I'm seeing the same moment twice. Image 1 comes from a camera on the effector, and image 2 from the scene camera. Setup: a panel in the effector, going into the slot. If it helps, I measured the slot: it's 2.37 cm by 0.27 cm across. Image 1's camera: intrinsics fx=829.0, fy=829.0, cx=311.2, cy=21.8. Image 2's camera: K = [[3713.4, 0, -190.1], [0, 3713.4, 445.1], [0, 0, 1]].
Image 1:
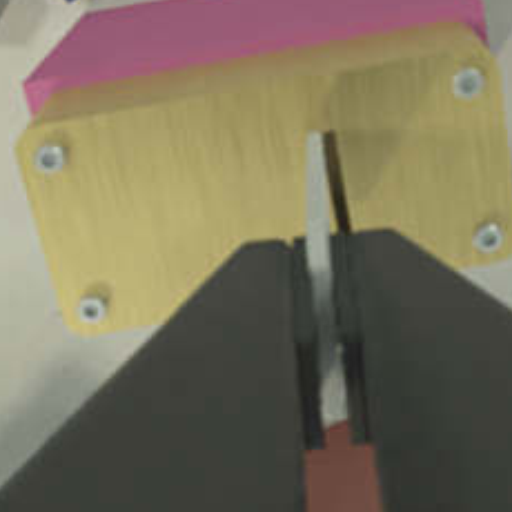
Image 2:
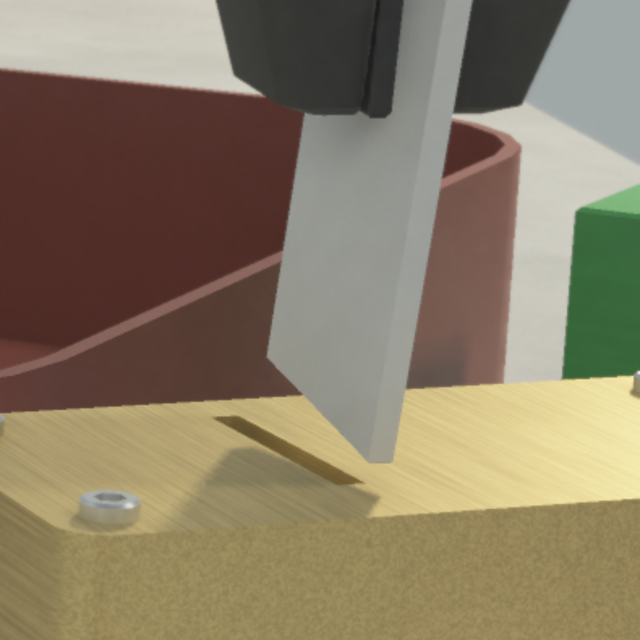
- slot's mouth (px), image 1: (338, 197)
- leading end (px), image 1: (320, 203)
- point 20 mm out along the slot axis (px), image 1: (349, 262)
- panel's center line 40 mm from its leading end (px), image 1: (324, 320)
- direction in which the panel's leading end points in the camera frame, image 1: [0.00, -0.11, 0.99]
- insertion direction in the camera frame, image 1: [-0.05, -0.26, 0.97]
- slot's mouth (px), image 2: (285, 449)
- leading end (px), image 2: (327, 409)
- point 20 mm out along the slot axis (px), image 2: (300, 215)
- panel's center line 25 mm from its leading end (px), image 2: (373, 126)
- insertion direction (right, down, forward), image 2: [-0.03, 0.97, 0.25]
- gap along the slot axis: 3.6 mm
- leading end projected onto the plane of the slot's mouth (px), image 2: (324, 451)
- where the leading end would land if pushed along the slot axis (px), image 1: (319, 192)

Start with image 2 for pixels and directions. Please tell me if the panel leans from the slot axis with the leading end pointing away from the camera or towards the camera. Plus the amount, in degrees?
away, 7.3°

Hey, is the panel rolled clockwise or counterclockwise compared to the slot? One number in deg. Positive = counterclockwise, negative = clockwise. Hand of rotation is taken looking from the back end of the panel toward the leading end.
-4.9

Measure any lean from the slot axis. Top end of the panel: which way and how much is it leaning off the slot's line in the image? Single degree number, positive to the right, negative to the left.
5.2°

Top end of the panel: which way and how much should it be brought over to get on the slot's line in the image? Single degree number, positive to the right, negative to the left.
-5.2°

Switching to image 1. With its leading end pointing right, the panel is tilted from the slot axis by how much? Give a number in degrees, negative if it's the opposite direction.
1.4
